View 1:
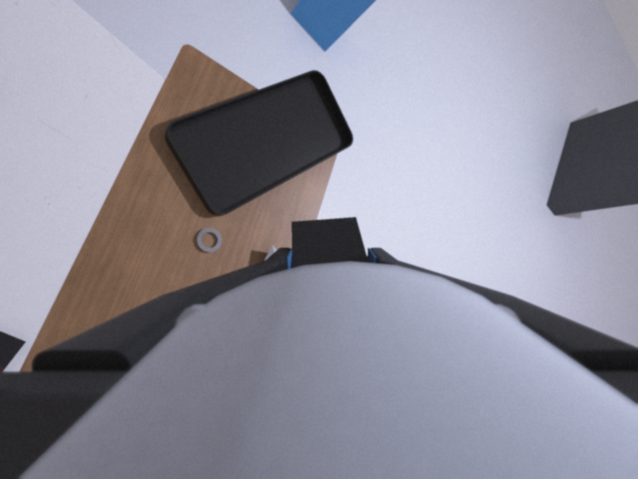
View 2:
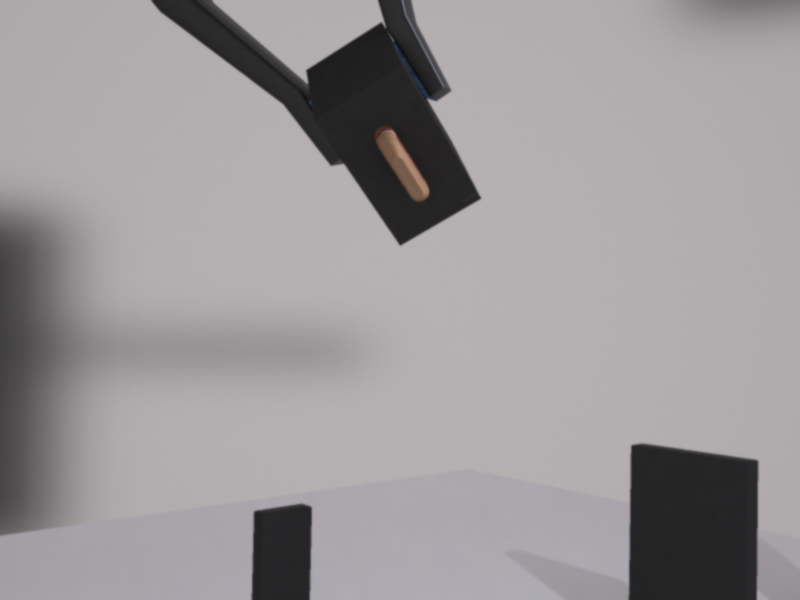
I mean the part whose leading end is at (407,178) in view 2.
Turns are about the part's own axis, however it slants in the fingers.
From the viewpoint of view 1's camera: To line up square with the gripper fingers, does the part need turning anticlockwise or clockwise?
clockwise
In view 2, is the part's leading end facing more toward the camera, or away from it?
toward
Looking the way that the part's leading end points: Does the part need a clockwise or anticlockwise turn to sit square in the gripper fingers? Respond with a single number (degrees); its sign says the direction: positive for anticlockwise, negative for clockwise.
-4
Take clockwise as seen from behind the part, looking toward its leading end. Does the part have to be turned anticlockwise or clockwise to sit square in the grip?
clockwise
